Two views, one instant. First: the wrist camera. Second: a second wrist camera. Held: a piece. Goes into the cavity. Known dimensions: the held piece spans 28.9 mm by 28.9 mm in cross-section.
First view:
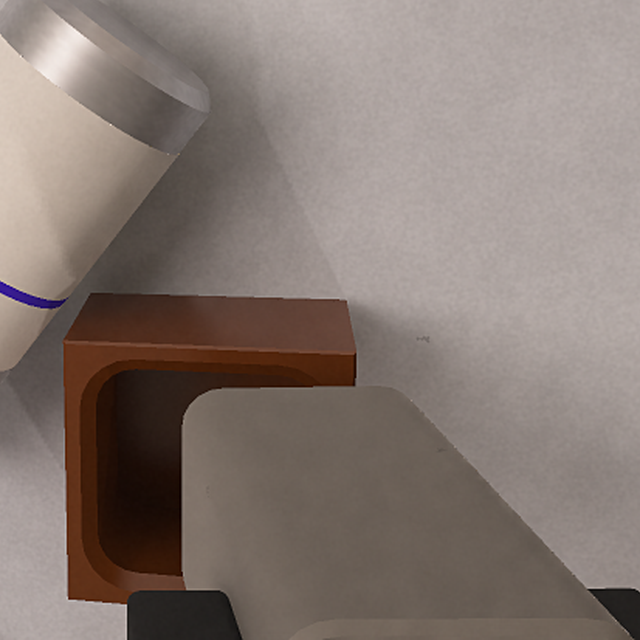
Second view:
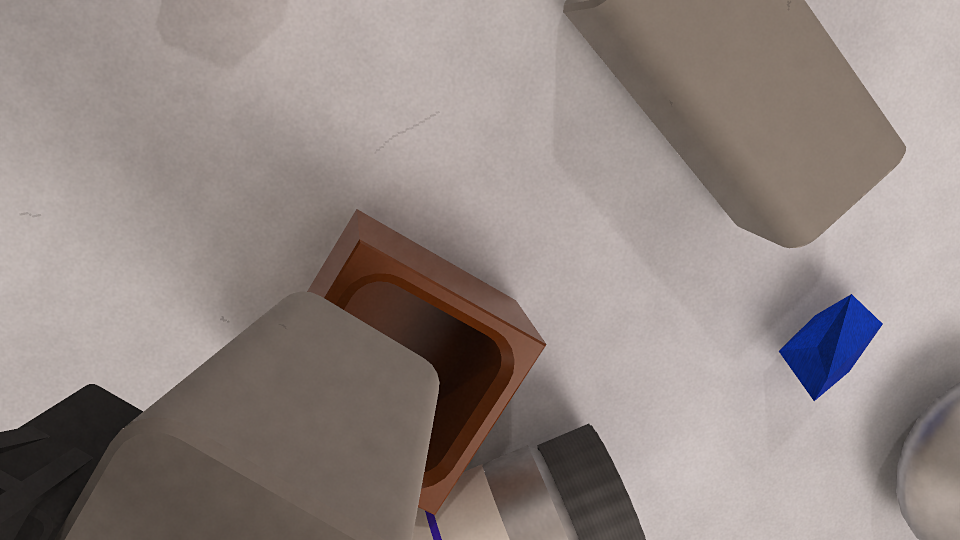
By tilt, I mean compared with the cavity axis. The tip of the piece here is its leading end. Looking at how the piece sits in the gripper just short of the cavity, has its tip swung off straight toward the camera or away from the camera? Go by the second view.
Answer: Its tip has swung 6° away from the camera.

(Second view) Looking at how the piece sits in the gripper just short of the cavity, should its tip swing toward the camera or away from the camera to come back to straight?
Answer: Its tip should swing 6° toward the camera.

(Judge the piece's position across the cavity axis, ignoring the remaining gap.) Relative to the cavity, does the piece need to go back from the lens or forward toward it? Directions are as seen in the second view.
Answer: Back from the lens, 3.5 mm.

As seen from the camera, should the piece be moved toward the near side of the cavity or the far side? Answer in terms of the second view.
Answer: far

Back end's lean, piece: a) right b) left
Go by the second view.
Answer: b

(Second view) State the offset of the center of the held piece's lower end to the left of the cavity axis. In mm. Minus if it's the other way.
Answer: 12.1

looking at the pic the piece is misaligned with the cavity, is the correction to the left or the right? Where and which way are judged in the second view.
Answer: to the right
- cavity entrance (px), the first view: [205, 482]
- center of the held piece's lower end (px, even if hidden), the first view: [297, 494]
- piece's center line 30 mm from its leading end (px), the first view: [359, 610]
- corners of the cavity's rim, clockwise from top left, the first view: [93, 371], [322, 381], [317, 594], [96, 575]
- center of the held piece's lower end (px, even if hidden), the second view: [327, 400]
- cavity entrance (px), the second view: [399, 385]
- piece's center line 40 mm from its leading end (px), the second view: [260, 513]
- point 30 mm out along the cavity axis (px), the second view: [413, 467]
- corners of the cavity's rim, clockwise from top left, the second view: [368, 272], [515, 353], [427, 489], [279, 418]
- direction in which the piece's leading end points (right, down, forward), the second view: [0.00, -0.16, 0.99]
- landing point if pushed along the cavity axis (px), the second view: [328, 373]
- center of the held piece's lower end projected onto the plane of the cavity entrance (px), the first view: [296, 461]
